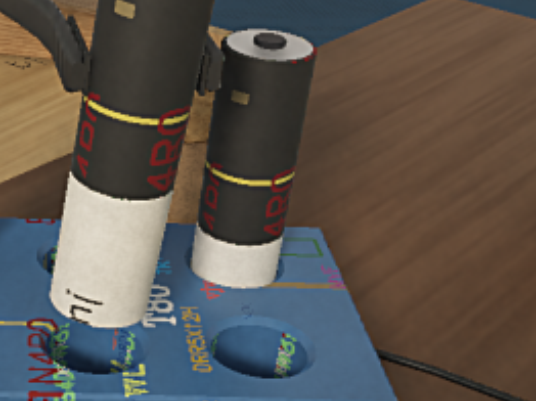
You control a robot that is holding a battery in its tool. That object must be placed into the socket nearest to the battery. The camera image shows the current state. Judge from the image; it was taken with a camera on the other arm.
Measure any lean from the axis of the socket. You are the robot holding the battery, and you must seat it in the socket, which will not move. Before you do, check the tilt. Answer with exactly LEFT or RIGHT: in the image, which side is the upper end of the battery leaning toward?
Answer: RIGHT
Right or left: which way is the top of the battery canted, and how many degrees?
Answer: Right, 5 degrees
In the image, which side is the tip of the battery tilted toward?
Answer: Left
